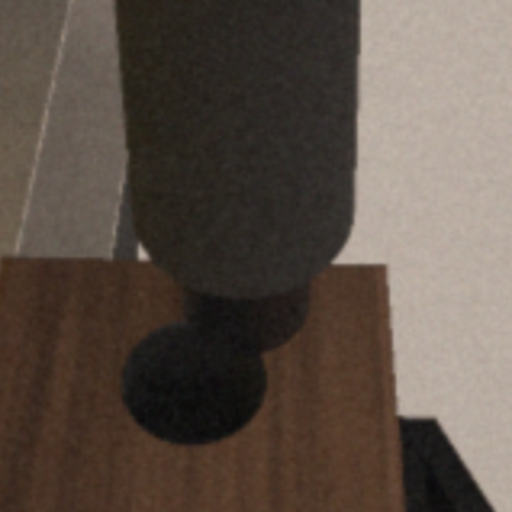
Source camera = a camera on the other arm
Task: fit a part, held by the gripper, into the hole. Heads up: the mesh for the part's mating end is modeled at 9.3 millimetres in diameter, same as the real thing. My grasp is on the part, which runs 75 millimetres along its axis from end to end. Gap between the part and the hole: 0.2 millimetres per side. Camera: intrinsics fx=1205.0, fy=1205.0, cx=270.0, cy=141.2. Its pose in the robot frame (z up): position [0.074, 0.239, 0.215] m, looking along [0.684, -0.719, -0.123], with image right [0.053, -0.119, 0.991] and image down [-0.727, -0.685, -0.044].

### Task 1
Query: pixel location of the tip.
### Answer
(246, 303)
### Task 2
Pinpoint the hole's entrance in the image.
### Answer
(194, 380)
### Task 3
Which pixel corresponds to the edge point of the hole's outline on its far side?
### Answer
(194, 321)
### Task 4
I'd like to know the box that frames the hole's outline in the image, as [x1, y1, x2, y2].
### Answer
[123, 322, 263, 442]
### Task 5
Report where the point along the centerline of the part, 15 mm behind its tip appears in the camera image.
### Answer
(242, 170)
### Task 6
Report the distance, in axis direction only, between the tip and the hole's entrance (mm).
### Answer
0.3
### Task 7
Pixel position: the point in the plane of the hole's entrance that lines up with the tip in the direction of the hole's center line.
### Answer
(246, 305)
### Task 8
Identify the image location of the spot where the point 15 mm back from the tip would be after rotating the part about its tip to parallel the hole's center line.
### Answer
(248, 165)
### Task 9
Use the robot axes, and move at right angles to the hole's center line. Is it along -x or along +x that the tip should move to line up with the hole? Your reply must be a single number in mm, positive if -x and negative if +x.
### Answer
6.5
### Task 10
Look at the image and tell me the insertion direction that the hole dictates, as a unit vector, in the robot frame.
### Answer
[0.00, -0.99, -0.14]
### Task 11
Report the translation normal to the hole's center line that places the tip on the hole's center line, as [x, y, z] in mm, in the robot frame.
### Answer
[-6.5, 0.5, -3.2]
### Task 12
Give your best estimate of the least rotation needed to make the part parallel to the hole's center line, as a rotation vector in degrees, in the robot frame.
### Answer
[1, 0, -2]
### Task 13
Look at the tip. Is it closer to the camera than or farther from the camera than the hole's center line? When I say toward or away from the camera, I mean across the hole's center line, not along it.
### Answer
farther
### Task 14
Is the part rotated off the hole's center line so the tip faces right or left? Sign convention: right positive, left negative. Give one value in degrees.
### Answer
1
